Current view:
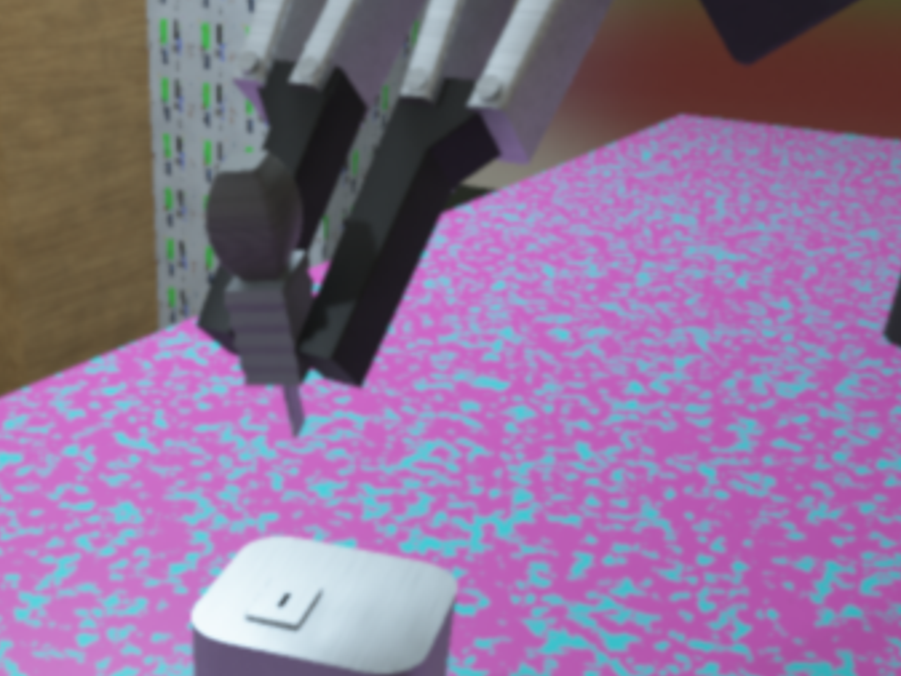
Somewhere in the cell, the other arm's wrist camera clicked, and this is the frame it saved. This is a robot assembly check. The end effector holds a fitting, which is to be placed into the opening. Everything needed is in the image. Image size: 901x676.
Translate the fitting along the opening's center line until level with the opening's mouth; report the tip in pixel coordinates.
(294, 587)
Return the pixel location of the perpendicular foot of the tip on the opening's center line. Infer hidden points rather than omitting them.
(288, 439)
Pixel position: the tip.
(299, 429)
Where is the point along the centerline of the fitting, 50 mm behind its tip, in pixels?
(249, 196)
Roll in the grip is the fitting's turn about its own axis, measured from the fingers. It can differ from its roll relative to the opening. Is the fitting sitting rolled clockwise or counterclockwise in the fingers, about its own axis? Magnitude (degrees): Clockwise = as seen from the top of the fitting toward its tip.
Can't tell exactly from this view: somewhere between 18° clockwise and 23° counterclockwise. A closer look or another angle would help.
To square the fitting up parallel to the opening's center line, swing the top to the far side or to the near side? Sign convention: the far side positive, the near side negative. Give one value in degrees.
10
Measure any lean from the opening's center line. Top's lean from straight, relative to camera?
10° toward the camera.
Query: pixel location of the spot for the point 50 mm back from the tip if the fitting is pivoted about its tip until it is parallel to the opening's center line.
(307, 176)
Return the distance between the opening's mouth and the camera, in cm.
26.5 cm
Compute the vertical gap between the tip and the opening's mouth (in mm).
38.6 mm
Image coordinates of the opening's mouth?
(284, 599)
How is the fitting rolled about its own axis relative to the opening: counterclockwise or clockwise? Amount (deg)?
Can't tell exactly from this view: probably between 14° clockwise and 26° counterclockwise. I'd look again from closer, or from another side.
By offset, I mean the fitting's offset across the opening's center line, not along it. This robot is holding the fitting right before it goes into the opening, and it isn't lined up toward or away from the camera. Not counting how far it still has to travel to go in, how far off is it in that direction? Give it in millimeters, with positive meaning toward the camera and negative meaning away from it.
-5.6 mm
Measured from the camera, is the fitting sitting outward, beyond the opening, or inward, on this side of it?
Outward
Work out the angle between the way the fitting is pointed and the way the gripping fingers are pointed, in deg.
54°
